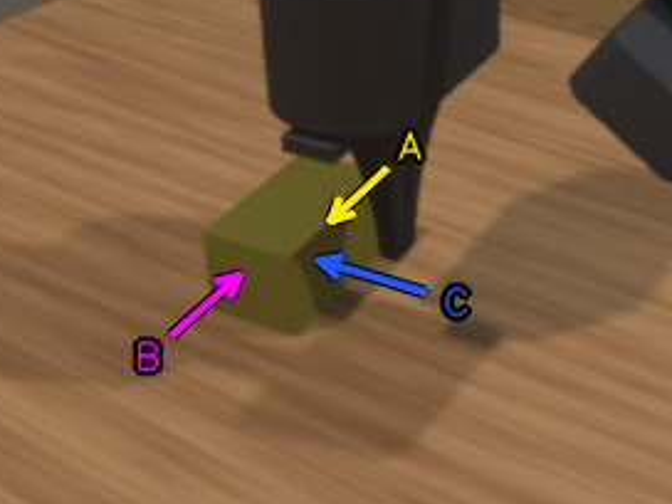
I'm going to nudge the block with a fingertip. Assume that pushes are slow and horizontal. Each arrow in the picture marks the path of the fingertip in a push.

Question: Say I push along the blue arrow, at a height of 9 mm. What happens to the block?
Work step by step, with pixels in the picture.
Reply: The push goes from (423, 291) to (319, 260).
In the picture, it goes mostly left.
The center of mass is at (300, 238). Projected to the push's height, it's at (301, 255).
The push's line passes through the center of mass.
Pushing left, through the center of mass, slides it with almost no turn.
Answer: It slides along with almost no turn.
